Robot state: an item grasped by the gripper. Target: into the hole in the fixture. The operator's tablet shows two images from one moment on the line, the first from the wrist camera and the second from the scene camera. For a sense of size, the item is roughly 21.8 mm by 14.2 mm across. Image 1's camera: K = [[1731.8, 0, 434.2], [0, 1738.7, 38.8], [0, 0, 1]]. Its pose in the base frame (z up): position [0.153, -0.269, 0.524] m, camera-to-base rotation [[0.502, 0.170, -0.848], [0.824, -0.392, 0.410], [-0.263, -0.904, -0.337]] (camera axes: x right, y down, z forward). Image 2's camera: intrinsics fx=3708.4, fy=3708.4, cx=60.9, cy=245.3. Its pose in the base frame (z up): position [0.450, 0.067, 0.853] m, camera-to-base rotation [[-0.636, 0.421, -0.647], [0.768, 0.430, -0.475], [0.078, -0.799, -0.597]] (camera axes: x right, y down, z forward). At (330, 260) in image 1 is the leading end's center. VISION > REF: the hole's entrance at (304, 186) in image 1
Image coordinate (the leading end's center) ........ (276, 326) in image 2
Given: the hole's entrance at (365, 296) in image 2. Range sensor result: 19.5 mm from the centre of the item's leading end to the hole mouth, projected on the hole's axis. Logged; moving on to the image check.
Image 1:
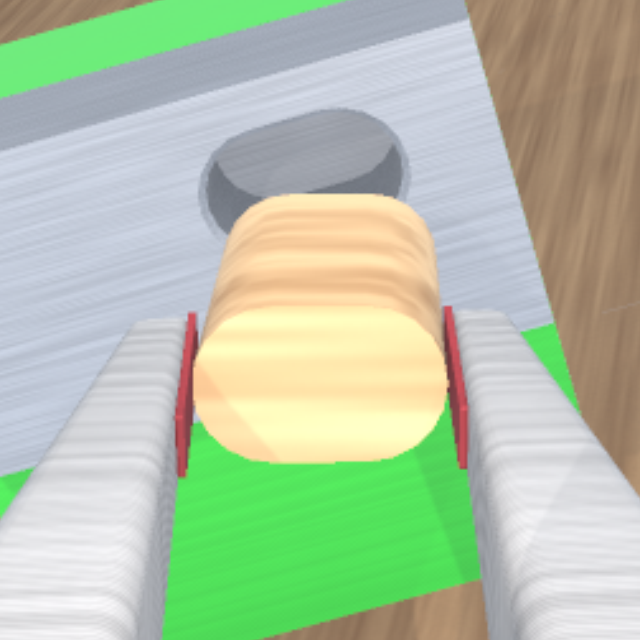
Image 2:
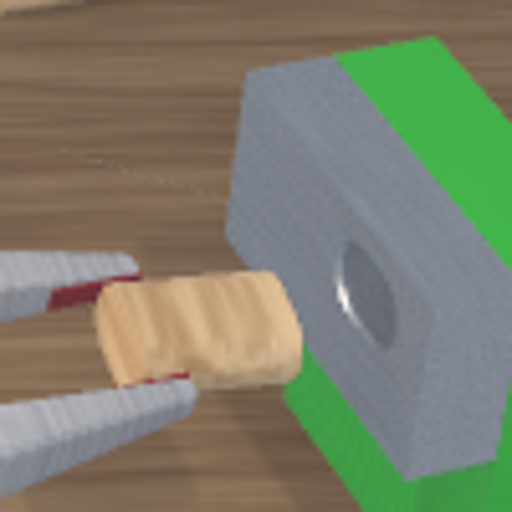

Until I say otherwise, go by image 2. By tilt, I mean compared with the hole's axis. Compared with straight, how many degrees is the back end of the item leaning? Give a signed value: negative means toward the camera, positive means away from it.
-4.6°

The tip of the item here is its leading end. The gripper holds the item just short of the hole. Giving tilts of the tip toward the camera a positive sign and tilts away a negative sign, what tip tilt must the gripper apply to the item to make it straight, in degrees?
+4.6°

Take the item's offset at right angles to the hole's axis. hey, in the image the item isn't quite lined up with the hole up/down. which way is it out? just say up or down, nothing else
down

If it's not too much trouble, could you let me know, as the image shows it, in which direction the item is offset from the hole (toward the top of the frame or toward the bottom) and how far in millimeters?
Toward the bottom of the frame, 2.0 mm

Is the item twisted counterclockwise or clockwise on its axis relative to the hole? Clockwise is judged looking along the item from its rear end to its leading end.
Clockwise

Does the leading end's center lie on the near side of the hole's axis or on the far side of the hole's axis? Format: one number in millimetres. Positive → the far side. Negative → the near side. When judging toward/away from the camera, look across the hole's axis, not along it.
-1.8

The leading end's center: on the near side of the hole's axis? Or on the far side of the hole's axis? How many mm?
1.8 mm to the near side

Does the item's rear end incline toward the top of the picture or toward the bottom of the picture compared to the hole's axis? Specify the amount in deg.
5.7 degrees up
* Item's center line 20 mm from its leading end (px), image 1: (324, 334)
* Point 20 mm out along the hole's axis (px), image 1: (304, 266)
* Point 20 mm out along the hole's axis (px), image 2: (267, 316)
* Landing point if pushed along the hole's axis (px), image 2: (372, 306)
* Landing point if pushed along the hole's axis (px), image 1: (328, 182)

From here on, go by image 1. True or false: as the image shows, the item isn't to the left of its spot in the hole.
True

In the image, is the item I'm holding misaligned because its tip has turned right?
Yes
